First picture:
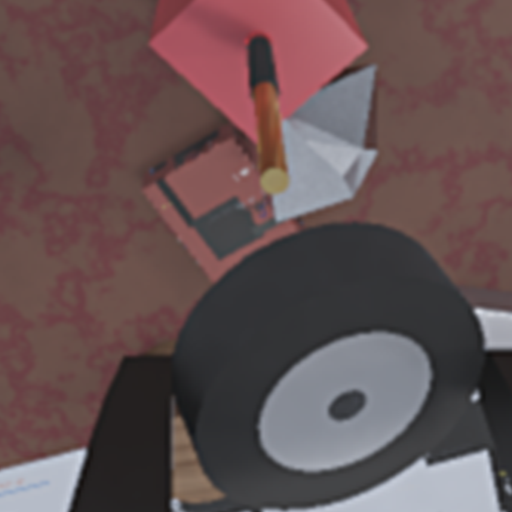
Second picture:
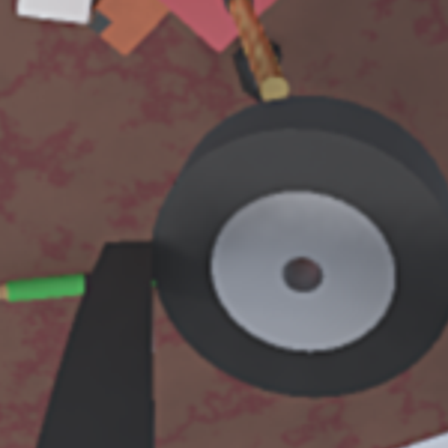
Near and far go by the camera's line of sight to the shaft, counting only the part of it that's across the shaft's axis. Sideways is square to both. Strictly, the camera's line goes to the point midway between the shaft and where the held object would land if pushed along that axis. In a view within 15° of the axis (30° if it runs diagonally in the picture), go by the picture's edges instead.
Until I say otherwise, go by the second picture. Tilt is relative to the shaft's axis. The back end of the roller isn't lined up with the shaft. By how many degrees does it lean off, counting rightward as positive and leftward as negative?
-14.8°
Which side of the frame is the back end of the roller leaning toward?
Left
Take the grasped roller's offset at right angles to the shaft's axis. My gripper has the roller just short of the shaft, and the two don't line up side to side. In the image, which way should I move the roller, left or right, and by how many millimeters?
Right, 2.4 mm
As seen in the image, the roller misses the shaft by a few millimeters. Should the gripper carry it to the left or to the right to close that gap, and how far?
To the right, 2.4 mm
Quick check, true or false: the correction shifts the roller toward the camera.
False
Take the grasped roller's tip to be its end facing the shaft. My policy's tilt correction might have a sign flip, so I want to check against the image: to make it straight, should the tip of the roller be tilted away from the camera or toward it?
The tip should be tilted toward the camera.
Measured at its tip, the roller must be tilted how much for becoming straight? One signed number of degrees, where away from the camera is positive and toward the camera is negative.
-12.0°
